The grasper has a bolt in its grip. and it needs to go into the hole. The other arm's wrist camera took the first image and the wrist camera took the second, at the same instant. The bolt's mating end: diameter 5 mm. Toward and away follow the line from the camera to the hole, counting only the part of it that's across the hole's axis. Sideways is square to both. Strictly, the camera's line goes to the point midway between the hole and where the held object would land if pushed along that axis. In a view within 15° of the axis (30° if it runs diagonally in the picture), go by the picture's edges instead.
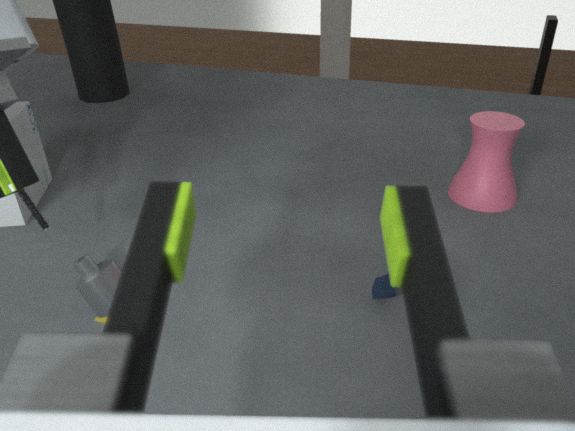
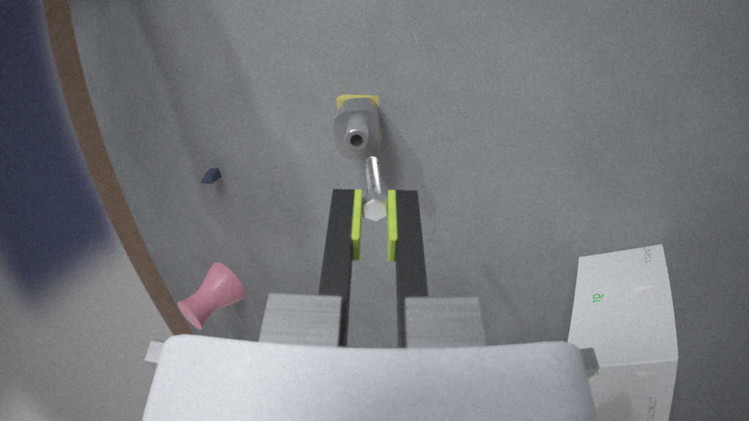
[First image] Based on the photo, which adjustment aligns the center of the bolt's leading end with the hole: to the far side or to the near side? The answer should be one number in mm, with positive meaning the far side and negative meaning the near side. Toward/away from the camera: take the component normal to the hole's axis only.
-6

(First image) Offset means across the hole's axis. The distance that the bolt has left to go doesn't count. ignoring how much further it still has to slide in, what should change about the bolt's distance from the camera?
make it closer

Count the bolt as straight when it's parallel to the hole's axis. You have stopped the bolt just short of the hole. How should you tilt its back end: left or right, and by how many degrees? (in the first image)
Left, 4°

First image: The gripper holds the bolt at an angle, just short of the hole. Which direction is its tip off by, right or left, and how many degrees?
Left, 4 degrees

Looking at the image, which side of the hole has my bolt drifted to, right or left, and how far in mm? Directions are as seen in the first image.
Left, 4 mm

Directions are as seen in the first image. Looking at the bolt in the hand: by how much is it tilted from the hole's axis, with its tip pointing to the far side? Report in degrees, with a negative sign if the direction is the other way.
-5

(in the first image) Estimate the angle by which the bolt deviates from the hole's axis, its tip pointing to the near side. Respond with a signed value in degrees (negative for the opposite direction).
5

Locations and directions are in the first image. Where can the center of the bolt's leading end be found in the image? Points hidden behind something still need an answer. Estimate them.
[46, 229]

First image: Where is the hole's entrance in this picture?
[80, 259]

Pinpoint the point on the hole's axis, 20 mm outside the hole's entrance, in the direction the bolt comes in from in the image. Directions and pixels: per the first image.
[58, 230]

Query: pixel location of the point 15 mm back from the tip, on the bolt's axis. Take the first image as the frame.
[30, 205]

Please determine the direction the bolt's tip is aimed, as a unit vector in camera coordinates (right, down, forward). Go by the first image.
[0.47, 0.85, 0.24]

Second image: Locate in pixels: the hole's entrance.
[356, 140]

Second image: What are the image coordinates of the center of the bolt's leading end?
[372, 161]

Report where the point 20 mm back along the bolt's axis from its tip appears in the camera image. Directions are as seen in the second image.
[374, 192]

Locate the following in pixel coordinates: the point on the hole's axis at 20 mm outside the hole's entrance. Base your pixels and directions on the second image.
[353, 159]

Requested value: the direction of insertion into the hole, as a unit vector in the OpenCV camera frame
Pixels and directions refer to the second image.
[0.01, -0.53, 0.85]

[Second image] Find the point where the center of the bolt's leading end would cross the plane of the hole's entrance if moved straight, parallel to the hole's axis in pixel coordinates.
[373, 139]

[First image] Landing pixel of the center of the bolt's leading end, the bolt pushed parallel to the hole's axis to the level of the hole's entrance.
[72, 262]

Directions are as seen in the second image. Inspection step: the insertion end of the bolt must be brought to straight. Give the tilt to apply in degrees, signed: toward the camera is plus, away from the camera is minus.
-5°

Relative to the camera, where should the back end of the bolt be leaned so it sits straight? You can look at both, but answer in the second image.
Toward the camera
